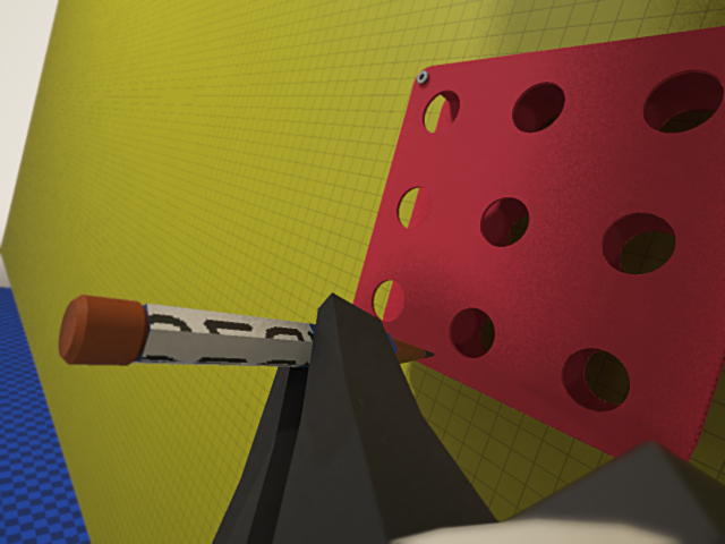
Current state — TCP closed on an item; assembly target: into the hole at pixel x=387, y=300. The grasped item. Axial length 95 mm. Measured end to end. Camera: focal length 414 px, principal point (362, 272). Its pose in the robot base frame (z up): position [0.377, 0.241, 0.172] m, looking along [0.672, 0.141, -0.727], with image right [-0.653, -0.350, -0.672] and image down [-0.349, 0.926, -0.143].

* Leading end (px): (432, 354)
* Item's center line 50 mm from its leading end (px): (308, 345)
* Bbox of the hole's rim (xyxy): [371, 280, 404, 322]
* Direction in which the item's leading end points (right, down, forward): [0.67, 0.18, 0.72]
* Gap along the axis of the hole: 19.2 mm
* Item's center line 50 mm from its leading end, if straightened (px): (308, 355)
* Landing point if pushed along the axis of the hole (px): (463, 354)
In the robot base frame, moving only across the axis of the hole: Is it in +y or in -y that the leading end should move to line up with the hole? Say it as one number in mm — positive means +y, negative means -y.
-3.1
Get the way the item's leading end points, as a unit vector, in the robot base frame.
[-0.02, 0.03, -1.00]
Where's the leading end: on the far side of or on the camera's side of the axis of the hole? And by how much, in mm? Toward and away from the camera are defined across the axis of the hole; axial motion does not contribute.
Camera's side, 35.4 mm
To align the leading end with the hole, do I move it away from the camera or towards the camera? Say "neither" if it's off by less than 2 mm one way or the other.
Away
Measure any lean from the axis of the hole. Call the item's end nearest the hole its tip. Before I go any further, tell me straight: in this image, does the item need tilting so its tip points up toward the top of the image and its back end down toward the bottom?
Yes
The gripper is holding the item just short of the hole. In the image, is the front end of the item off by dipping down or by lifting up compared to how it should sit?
down
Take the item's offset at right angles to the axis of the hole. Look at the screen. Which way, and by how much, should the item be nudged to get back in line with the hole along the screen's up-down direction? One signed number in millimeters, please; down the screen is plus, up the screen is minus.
-17.3 mm
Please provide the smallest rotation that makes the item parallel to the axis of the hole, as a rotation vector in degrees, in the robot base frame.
[-2, -1, 0]
